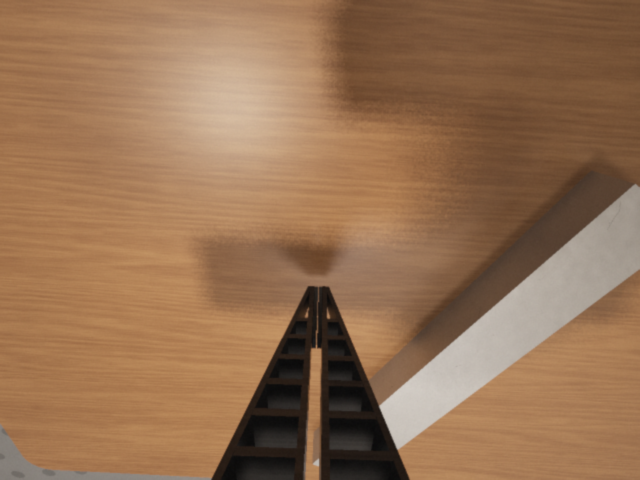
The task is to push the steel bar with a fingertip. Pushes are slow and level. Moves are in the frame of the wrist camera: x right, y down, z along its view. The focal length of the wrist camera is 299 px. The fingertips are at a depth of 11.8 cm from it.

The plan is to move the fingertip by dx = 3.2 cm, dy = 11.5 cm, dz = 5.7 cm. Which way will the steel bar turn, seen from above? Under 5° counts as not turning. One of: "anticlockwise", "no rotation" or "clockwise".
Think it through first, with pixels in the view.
The push goes from (318, 291) to (372, 470).
In the view, it goes mostly down.
The center of mass is at (446, 361).
The push's line passes left of the center of mass.
Pushing down, left of the center of mass, turns it counterclockwise.
Answer: anticlockwise

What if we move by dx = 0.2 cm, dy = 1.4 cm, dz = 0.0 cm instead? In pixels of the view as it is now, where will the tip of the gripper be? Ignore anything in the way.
(323, 326)

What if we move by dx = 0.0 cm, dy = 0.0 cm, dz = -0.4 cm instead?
(318, 293)
